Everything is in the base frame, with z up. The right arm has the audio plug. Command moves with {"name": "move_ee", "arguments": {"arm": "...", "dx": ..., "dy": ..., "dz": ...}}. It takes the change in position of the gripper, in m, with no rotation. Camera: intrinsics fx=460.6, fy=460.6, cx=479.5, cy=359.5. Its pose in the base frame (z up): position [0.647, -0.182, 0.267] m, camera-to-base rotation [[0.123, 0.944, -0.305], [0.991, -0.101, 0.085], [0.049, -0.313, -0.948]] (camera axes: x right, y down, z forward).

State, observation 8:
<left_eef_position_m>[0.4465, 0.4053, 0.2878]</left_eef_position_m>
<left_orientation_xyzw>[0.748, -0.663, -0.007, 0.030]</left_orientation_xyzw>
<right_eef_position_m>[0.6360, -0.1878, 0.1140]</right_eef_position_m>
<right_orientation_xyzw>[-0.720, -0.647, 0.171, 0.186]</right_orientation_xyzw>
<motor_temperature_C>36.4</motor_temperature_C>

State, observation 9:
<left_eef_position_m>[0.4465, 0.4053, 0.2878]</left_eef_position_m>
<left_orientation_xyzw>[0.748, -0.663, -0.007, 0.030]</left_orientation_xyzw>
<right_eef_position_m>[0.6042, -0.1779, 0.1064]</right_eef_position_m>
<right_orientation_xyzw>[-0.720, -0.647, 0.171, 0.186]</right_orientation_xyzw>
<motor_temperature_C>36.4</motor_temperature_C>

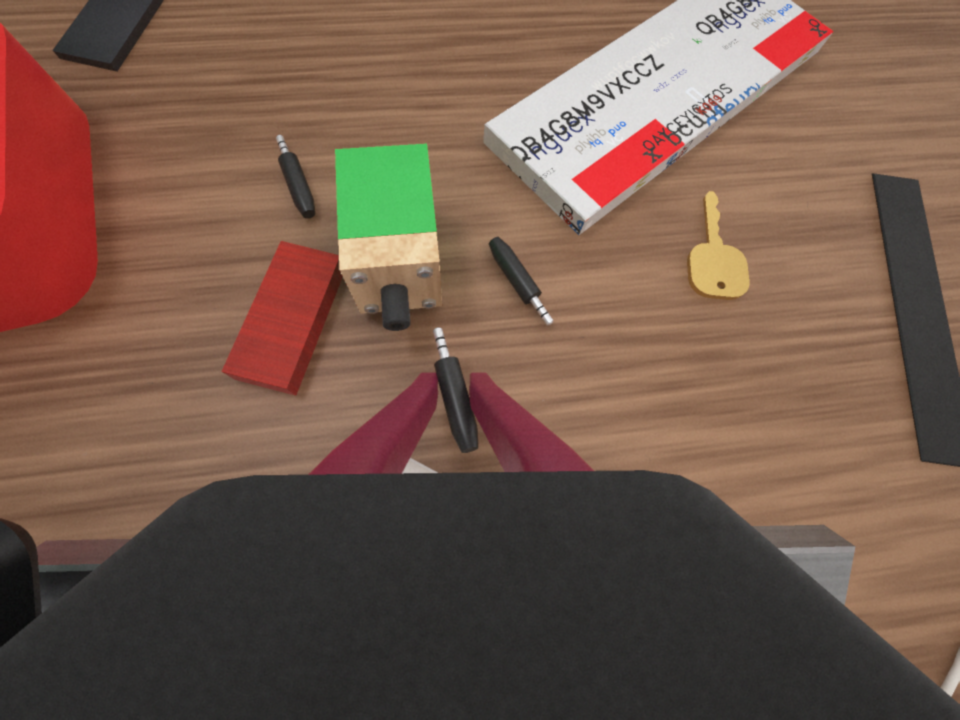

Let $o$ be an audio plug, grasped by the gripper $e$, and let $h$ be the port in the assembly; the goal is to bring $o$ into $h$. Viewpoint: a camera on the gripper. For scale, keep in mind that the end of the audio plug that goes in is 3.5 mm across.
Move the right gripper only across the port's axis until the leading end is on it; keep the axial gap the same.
{"name": "move_ee", "arguments": {"arm": "right", "dx": 0.0000, "dy": -0.0149, "dz": -0.0029}}
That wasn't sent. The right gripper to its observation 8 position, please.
{"name": "move_ee", "arguments": {"arm": "right", "dx": 0.0318, "dy": -0.0099, "dz": 0.0076}}
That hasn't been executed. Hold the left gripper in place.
{"name": "move_ee", "arguments": {"arm": "left", "dx": 0.0000, "dy": 0.0000, "dz": 0.0000}}
